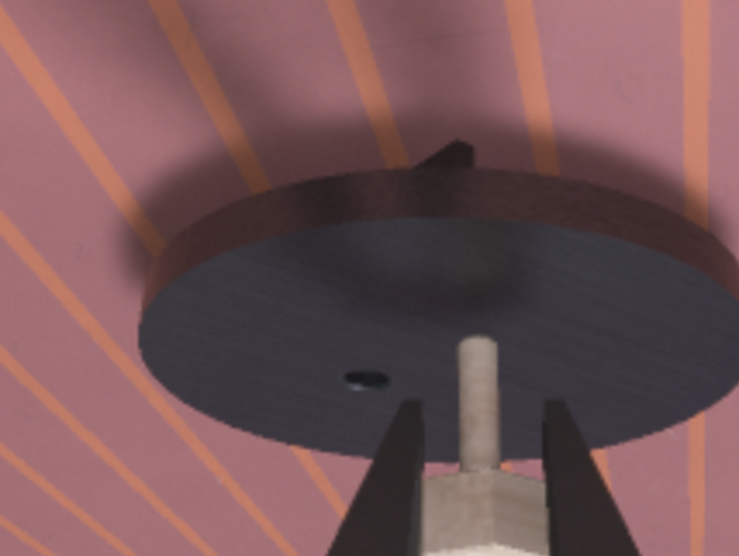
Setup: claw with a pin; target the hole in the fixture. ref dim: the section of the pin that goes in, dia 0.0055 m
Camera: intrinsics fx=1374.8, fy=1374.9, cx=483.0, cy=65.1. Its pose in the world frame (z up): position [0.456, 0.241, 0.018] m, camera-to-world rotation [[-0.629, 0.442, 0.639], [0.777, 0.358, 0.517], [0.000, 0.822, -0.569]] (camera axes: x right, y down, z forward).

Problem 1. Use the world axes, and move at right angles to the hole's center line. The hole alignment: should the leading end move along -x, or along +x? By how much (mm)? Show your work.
Move right ≈ -16.5 mm, along [-0.59, 0.81, 0.00]
Move to the far side ≈ 24.4 mm, along [0.81, 0.59, 0.00]
x: -16.5 × -0.59 + 24.4 × 0.81 = 29.5 mm
Answer: +x, 29.5 mm

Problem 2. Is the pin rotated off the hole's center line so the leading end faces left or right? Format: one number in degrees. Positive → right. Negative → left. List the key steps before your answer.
Leading end at (477,342)
20 mm back along its center line: (480,479)
If it were straight, that would be at (477,481)
The difference has a component of 2.6 px right
At about 7.45 px/mm, that's 2.6 / 7.45 = 0.3 mm
Its back end leans asin(0.3 / 20) = 1° that way, so its leading end points left
Answer: -1

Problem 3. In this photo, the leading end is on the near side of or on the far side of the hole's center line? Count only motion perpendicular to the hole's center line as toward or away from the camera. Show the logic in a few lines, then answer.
Leading end at (477,342), hole at (365,380)
Gap along the axis ≈ 3.6 mm
Pushed straight in, it lands at (477,318)
Its miss has a component of 64.3 px to the near side
Scale that way ≈ 2.63 px/mm
Offset = 64.3 / 2.63 = 24.4 mm
Answer: near side

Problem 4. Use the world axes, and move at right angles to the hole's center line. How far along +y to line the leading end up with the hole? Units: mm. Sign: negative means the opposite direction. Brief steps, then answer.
Move right ≈ -16.5 mm, along [-0.59, 0.81, 0.00]
Move to the far side ≈ 24.4 mm, along [0.81, 0.59, 0.00]
y: -16.5 × 0.81 + 24.4 × 0.59 = 1.0 mm
Answer: 1.0

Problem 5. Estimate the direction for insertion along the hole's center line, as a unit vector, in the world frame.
[0.00, 0.00, -1.00]

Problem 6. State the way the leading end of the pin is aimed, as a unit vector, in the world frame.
[0.04, 0.01, -1.00]

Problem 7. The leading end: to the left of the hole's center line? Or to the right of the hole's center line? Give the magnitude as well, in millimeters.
right, 16.5 mm

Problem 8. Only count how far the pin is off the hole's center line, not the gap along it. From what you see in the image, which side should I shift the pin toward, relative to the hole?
The left

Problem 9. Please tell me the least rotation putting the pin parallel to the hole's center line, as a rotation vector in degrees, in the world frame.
[-1, 3, 0]
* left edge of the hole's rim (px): (342,380)
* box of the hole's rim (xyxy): [343, 372, 388, 389]
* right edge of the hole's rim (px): (388,381)
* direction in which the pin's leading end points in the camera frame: [-0.02, -0.80, 0.60]
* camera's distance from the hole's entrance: 22.4 cm
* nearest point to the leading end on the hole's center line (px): (364,402)
